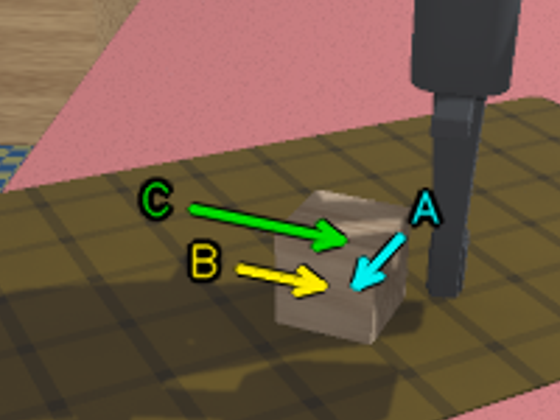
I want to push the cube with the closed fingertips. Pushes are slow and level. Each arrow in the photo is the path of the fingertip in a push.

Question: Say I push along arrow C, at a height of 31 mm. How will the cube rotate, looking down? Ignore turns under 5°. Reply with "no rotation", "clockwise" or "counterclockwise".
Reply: counterclockwise
